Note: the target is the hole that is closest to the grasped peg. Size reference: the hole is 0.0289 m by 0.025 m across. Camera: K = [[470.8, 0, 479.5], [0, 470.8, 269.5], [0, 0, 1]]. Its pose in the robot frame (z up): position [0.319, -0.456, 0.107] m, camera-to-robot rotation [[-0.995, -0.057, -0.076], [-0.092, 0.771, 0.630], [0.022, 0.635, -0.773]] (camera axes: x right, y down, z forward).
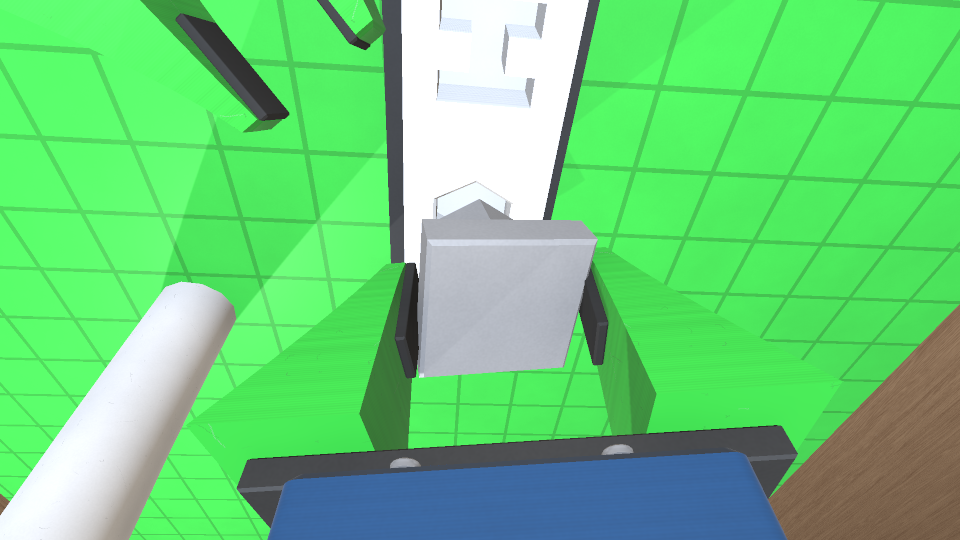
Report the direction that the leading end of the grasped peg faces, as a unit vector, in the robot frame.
[0.18, 0.14, -0.97]

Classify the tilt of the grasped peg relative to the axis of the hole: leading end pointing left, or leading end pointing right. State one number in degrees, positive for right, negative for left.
-11

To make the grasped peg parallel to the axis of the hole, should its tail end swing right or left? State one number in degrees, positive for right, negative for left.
-11

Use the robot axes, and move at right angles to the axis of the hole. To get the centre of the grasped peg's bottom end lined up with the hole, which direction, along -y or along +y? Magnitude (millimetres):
+y, 4.4 mm

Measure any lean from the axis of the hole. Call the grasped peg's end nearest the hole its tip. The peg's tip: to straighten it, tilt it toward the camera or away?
Toward, by 7°.

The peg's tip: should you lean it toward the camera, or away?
toward

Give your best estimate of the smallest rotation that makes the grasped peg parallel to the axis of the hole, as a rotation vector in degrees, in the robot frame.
[-8, 10, 0]

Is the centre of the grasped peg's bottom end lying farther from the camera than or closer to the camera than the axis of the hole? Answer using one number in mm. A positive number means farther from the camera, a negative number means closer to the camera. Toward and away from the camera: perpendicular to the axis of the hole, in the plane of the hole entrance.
-4.4

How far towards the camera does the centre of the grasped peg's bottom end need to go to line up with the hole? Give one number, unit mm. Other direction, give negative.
-4.4

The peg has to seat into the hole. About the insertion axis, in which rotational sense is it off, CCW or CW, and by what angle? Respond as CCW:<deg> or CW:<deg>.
CW:2

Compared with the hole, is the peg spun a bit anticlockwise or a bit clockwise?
clockwise
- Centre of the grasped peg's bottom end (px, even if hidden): (473, 240)
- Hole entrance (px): (472, 221)
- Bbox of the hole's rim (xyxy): [435, 185, 510, 252]
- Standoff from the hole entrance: 17.4 mm
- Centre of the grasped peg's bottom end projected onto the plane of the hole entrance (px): (473, 210)
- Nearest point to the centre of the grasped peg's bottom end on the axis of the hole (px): (472, 252)
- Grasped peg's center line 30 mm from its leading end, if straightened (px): (475, 308)
